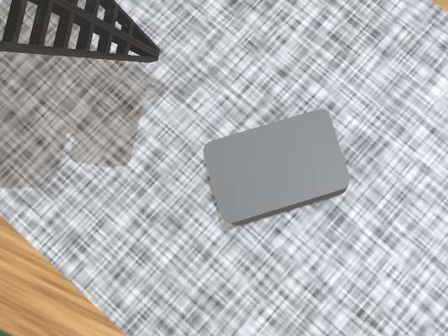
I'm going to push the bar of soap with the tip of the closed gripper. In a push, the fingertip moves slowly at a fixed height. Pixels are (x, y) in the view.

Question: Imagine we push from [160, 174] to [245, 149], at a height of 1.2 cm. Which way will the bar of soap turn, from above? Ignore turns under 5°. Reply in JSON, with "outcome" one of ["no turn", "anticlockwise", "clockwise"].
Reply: {"outcome": "clockwise"}
